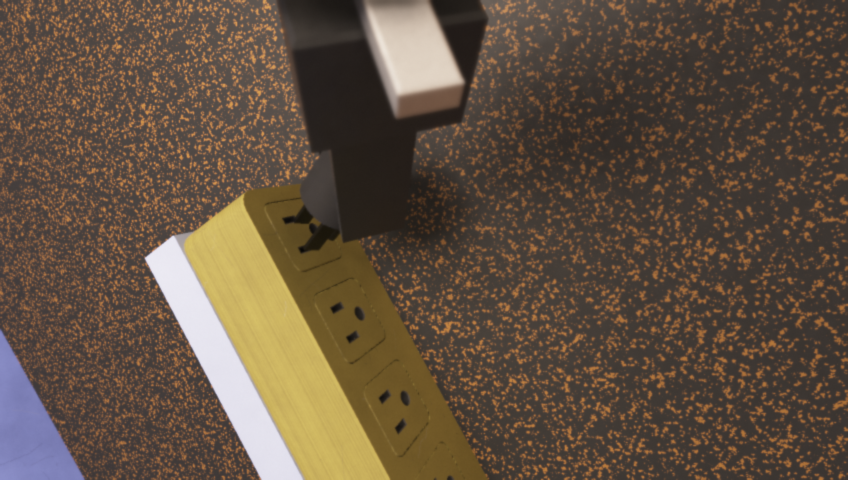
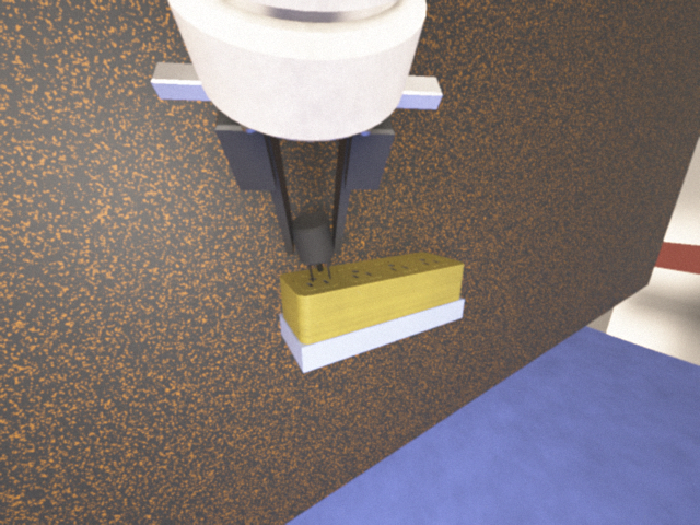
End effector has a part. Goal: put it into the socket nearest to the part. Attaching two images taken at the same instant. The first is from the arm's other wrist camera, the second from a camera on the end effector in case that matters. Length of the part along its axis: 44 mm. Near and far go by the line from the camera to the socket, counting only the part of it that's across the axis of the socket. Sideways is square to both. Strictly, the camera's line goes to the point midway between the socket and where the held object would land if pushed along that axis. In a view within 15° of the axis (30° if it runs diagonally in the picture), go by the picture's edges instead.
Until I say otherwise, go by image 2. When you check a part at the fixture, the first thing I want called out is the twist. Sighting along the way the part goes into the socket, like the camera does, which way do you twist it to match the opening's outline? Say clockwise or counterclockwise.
counterclockwise
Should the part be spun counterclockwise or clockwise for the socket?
Counterclockwise
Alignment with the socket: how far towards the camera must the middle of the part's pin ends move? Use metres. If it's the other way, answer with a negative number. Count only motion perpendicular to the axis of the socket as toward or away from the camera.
0.000
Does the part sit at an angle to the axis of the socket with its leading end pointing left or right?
Right
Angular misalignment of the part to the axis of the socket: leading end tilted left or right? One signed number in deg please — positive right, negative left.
8
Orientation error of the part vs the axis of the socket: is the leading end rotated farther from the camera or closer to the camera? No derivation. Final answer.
Farther
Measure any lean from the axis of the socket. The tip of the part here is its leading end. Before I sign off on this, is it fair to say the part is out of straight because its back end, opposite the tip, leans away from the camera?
No
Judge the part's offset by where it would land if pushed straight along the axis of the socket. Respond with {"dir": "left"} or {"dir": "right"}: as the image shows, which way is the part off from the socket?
{"dir": "right"}
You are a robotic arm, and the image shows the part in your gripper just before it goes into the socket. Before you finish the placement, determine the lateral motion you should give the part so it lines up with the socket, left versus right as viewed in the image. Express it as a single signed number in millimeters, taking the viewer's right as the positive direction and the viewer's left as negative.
-4 mm
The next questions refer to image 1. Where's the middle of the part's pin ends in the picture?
(317, 236)
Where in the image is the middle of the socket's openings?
(305, 232)
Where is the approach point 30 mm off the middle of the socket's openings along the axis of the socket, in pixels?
(361, 195)
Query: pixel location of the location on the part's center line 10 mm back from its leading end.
(329, 220)
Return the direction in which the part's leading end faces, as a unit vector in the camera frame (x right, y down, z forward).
[-0.58, 0.59, 0.56]
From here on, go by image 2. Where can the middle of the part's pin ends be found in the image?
(321, 274)
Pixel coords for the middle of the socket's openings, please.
(315, 281)
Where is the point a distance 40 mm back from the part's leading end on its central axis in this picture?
(310, 225)
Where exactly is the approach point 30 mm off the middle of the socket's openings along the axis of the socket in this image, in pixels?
(313, 242)
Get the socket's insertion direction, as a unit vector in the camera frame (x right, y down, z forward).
[0.00, 0.96, 0.29]
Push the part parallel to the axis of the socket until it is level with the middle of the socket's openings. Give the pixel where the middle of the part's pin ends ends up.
(321, 280)
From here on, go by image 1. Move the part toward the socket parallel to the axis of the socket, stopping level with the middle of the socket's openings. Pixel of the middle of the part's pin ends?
(308, 242)
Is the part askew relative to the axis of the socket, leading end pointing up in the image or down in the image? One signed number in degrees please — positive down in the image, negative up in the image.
15
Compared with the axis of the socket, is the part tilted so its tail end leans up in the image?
Yes
